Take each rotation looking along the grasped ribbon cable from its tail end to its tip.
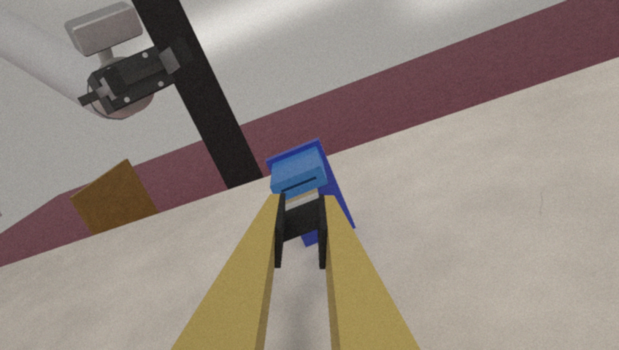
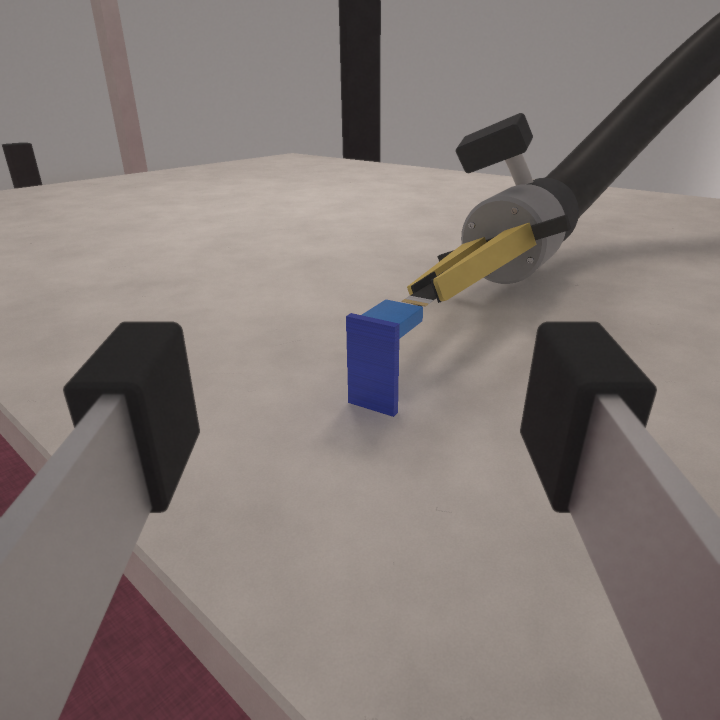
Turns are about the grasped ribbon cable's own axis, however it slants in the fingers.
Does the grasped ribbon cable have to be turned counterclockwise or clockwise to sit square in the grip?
clockwise
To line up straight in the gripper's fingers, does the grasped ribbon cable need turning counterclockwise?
no
